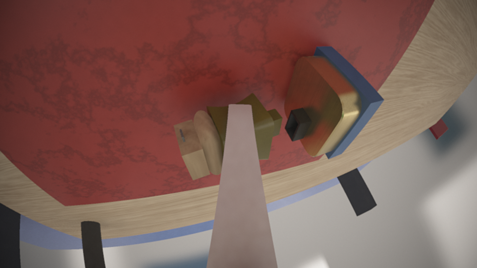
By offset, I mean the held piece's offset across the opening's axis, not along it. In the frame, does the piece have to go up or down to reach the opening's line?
It has to go down in the frame.
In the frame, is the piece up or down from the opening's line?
It's up from the line in the frame.
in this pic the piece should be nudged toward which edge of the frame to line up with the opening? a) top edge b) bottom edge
b
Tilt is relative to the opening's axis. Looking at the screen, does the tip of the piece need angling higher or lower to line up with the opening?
Lower
